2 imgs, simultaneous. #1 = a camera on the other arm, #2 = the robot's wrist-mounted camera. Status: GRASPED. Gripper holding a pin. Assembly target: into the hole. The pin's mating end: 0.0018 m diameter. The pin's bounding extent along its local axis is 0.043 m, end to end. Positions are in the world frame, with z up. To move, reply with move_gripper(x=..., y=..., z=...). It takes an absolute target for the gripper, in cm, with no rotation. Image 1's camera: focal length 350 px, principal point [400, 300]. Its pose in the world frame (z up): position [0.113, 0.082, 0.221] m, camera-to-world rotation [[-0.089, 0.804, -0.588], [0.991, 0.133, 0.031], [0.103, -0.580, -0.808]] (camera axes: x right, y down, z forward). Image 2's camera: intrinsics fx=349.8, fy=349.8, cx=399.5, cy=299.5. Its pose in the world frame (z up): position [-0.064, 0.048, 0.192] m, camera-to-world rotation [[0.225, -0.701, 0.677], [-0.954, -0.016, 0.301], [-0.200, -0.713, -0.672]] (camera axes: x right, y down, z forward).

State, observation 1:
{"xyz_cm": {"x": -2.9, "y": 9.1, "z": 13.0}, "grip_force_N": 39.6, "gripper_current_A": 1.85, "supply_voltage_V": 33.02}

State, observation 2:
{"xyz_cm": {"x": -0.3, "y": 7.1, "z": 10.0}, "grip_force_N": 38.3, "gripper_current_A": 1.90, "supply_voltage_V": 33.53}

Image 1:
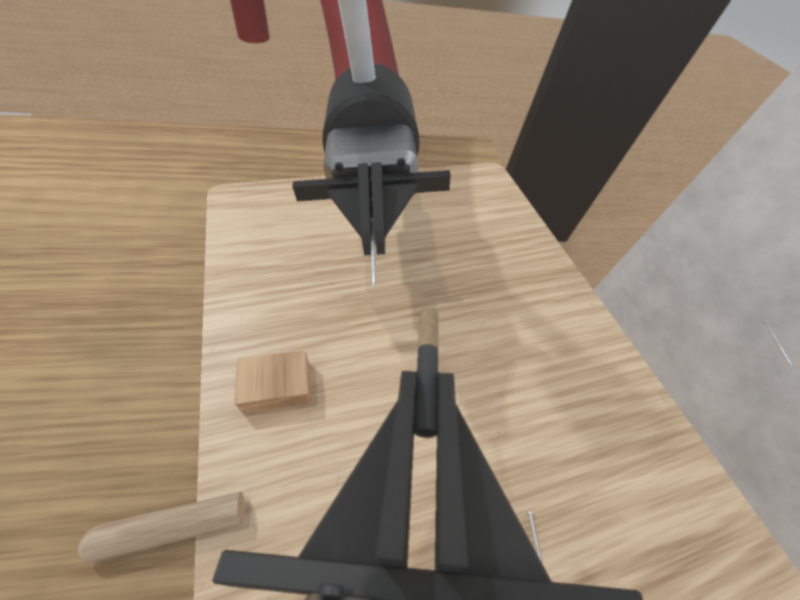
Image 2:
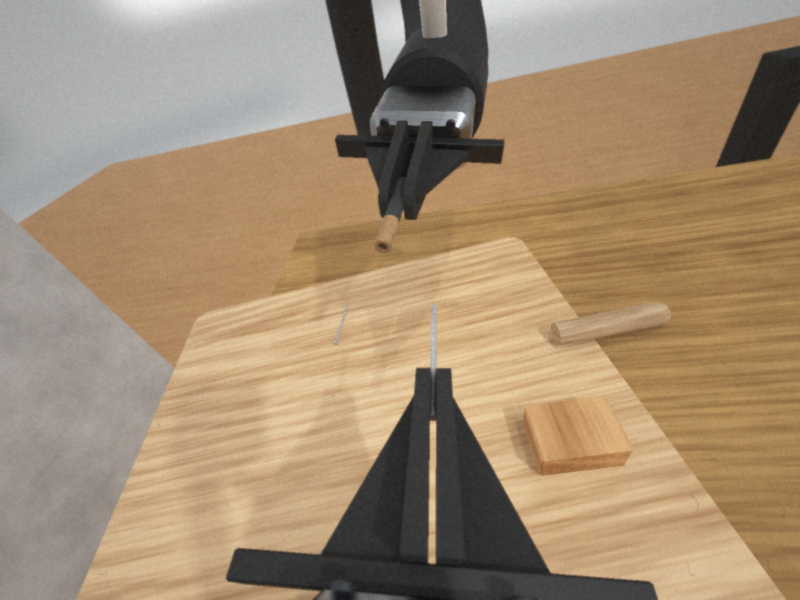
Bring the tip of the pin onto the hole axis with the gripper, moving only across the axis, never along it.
move_gripper(x=-0.4, y=9.3, z=11.0)
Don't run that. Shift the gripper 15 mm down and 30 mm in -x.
move_gripper(x=-3.3, y=7.1, z=8.5)
